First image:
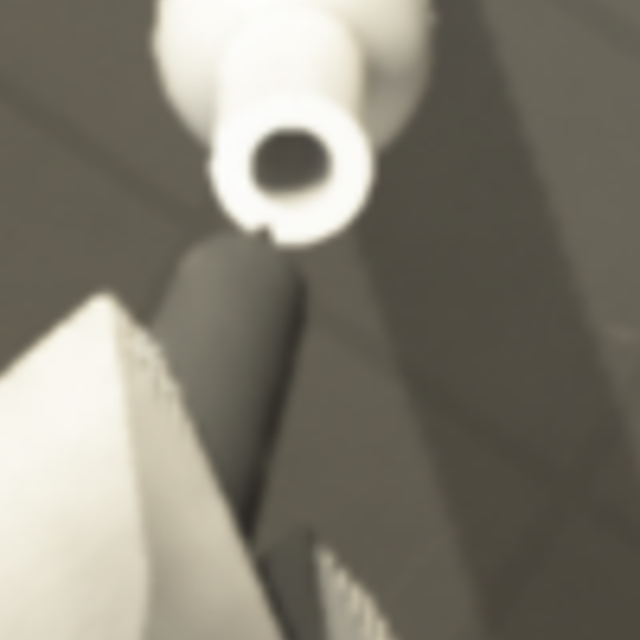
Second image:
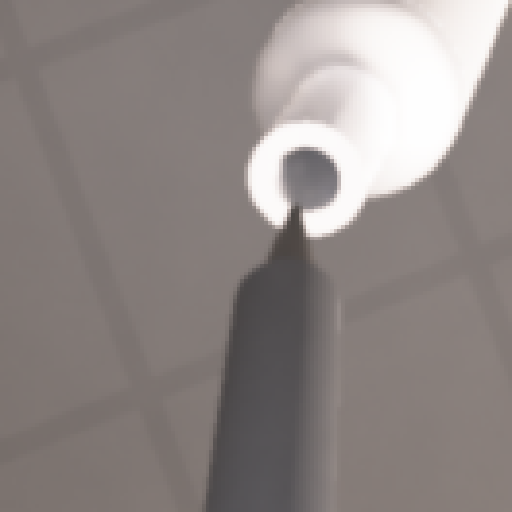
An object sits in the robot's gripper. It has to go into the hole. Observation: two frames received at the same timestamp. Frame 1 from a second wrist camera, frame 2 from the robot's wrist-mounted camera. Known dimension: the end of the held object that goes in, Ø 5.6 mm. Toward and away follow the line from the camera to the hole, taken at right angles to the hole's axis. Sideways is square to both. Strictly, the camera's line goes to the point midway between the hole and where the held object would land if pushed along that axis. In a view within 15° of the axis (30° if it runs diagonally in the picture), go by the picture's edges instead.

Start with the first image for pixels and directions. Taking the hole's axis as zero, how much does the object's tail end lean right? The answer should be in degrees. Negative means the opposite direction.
-3.8
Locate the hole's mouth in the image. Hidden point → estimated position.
(291, 167)
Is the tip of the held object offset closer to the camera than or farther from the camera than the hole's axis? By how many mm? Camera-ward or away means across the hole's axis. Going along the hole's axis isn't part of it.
0 mm
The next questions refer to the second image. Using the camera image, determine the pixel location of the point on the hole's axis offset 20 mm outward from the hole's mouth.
(259, 261)
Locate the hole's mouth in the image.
(307, 179)
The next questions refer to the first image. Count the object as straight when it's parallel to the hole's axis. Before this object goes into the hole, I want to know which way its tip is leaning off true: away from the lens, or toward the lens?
Away from the lens
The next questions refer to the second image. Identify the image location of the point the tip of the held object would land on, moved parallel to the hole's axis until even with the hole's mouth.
(320, 167)
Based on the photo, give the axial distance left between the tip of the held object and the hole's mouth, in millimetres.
11 mm
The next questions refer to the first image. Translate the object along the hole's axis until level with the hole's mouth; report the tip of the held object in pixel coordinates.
(268, 164)
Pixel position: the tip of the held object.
(265, 228)
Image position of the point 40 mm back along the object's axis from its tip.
(203, 410)
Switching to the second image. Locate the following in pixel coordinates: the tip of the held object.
(295, 210)
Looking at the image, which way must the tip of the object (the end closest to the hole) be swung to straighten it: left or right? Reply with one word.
right
